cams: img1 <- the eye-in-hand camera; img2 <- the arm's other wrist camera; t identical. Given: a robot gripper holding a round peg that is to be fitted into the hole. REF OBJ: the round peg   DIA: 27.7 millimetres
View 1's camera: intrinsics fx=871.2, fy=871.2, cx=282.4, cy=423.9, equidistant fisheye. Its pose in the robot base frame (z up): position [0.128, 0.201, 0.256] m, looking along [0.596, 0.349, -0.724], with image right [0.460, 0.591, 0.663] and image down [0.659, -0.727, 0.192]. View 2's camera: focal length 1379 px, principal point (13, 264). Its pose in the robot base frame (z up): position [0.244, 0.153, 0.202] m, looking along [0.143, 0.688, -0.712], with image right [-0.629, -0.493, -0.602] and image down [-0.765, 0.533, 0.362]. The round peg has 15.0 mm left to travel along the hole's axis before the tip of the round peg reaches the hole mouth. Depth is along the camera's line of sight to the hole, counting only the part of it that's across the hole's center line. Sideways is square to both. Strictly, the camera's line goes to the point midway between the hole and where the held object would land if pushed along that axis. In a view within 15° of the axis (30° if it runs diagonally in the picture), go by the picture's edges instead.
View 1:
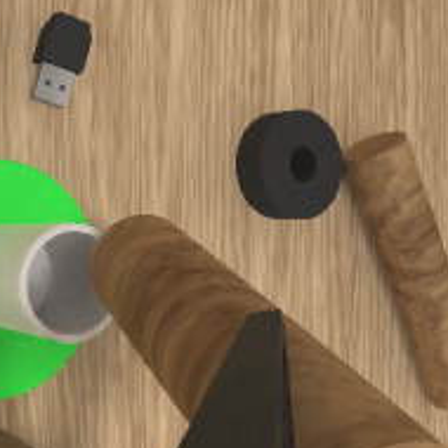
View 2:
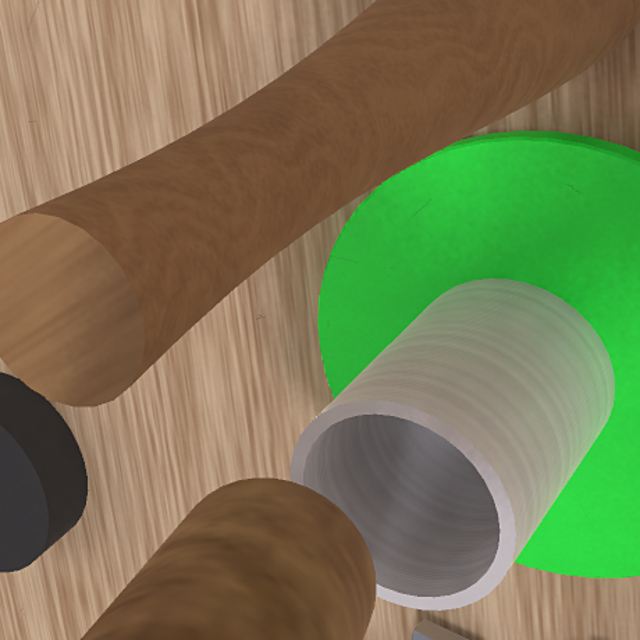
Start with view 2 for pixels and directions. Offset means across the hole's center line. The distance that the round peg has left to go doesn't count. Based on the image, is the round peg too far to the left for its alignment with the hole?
Yes

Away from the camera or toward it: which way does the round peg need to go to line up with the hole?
toward

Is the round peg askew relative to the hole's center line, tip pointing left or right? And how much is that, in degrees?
Left, 5°

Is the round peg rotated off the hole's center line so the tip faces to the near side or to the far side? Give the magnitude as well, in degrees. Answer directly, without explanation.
Far side, 20°

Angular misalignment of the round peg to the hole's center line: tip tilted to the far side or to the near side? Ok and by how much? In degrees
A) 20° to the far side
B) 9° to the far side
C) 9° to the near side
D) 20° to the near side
A
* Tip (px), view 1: (140, 265)
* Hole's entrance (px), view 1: (73, 283)
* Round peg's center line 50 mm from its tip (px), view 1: (203, 332)
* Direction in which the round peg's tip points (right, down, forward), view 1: [-0.41, -0.44, 0.80]
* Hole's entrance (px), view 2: (397, 507)
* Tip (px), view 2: (272, 576)
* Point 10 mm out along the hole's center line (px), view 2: (366, 544)
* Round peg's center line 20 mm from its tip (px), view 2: (237, 634)
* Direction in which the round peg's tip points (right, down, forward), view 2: [0.38, -0.15, 0.91]
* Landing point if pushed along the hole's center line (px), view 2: (321, 521)
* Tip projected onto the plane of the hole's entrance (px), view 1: (111, 263)

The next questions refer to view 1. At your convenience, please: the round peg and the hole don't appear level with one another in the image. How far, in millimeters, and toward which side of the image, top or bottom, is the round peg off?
Toward the top, 6 mm
